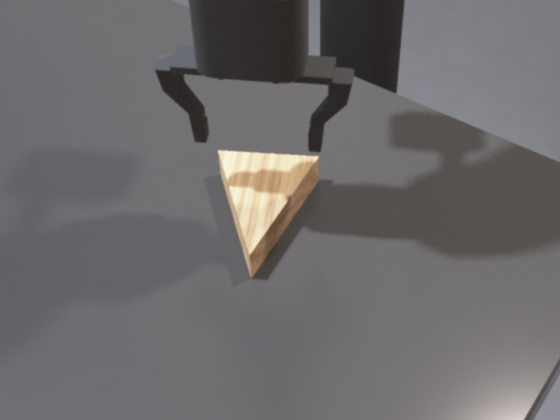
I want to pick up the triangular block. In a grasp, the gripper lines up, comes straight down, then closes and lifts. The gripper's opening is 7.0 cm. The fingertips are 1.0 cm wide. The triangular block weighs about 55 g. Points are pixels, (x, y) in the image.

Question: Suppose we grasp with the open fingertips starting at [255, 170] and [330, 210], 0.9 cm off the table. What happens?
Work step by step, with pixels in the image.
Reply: Way in: a finger hits the triangular block at [249, 158].
Answer: A finger hits the triangular block on the way in.
